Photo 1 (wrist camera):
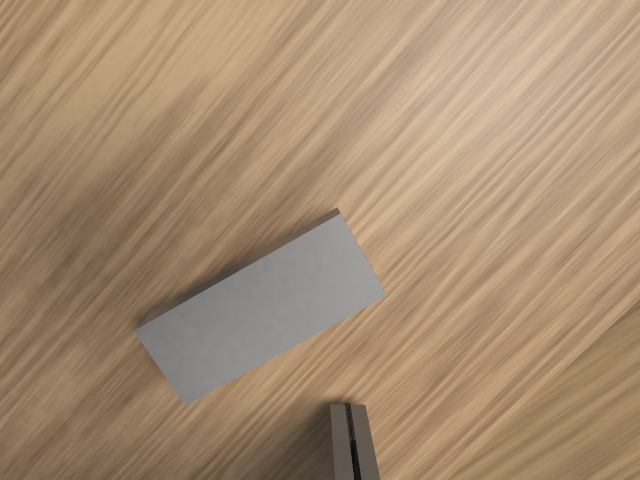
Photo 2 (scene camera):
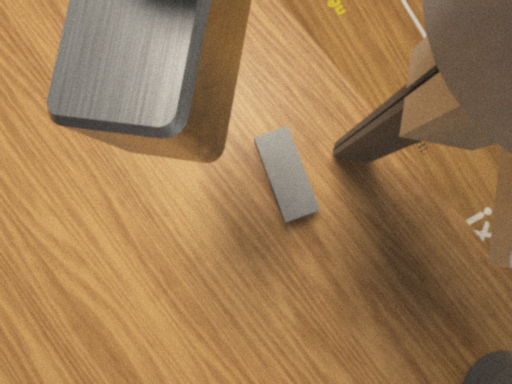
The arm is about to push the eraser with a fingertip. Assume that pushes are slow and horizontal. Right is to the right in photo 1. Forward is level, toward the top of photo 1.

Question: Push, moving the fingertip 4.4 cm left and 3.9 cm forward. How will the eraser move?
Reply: It slides, and turns clockwise by about 50° (seen from above).

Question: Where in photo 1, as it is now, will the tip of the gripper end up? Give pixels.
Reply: (170, 304)

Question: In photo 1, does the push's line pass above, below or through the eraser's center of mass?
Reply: Below it

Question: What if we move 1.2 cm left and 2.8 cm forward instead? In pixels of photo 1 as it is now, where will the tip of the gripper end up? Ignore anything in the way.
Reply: (301, 343)

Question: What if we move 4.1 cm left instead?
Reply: (190, 443)
